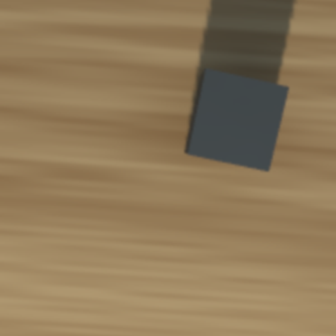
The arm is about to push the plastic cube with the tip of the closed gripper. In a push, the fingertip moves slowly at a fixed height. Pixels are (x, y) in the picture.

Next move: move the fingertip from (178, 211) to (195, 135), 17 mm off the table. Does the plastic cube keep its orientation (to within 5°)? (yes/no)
no
